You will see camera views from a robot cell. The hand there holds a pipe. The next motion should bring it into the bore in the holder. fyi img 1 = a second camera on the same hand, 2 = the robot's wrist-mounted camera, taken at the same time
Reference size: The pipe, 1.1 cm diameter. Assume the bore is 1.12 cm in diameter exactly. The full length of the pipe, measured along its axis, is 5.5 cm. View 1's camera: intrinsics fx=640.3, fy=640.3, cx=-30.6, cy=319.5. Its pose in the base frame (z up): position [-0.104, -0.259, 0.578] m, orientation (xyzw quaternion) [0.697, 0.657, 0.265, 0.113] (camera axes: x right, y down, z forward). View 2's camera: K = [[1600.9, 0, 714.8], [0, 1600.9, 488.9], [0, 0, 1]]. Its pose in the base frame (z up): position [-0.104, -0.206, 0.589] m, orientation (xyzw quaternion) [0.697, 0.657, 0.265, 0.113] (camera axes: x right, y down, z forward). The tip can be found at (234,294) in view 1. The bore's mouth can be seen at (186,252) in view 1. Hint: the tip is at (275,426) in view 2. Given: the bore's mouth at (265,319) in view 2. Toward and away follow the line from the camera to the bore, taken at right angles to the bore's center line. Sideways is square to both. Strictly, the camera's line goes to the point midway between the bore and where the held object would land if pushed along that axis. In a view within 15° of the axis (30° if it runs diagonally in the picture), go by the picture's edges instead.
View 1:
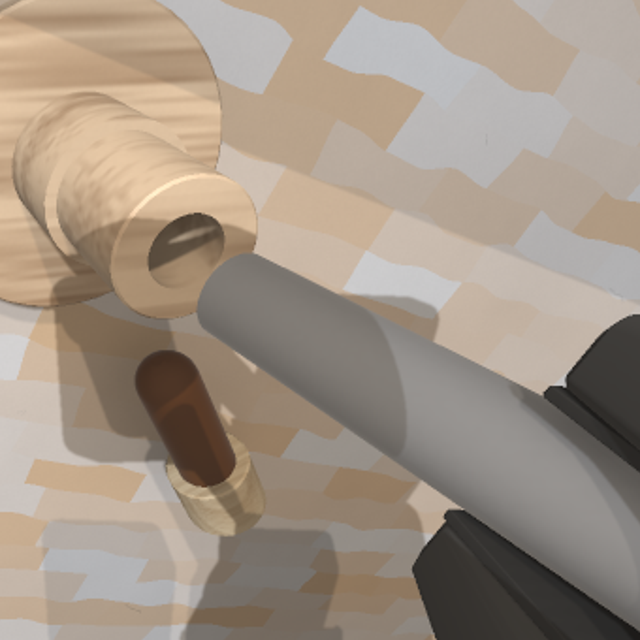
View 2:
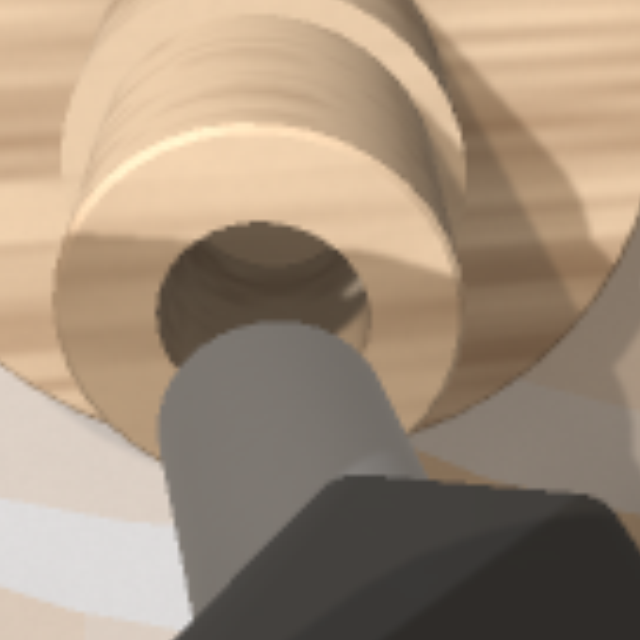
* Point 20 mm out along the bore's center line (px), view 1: (278,328)
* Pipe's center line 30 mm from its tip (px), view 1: (486,444)
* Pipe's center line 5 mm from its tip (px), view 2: (291,471)
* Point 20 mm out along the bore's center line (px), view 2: (259,510)
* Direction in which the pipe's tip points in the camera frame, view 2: [-0.37, -0.45, 0.82]
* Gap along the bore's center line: 10.9 mm
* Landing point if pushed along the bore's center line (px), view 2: (277,332)
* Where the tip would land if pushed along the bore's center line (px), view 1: (188,257)
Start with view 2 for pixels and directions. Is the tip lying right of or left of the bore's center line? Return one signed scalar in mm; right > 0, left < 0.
0.6
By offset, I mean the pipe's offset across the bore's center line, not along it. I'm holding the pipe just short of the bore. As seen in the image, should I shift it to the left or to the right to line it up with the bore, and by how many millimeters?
To the left, 0.6 mm
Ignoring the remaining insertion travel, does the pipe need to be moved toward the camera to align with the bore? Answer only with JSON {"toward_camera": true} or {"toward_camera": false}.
{"toward_camera": true}
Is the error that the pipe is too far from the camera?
Yes
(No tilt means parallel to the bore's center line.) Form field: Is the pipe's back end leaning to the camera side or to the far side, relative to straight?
The back end leans 4° to the camera side.
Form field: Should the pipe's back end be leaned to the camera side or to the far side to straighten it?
The back end should be leaned 4° to the far side.
